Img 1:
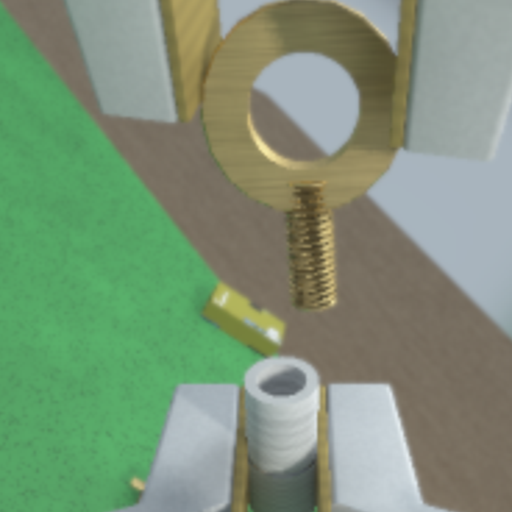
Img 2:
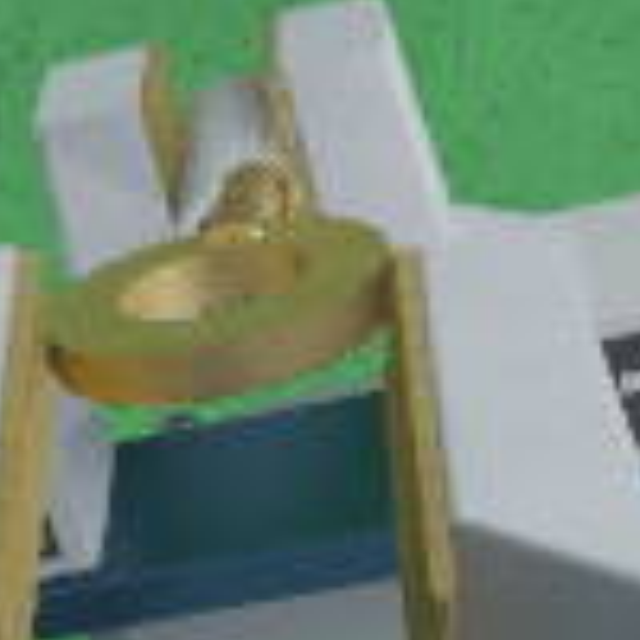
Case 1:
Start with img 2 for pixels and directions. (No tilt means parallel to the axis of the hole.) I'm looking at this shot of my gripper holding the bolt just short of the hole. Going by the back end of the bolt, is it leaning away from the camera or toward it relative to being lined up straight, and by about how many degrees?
Toward the camera, 9°
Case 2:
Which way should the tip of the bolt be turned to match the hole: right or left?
Left
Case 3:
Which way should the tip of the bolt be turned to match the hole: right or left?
Left
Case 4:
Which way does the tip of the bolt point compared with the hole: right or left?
Right
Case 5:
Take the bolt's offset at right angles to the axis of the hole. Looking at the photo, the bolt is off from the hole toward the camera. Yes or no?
Yes
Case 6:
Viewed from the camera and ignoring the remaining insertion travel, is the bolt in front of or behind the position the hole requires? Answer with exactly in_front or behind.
in_front
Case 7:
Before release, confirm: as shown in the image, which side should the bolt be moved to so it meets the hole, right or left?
Left
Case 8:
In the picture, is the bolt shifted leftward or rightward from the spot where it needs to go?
It's shifted rightward.
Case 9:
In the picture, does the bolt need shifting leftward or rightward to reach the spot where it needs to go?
It needs shifting leftward.
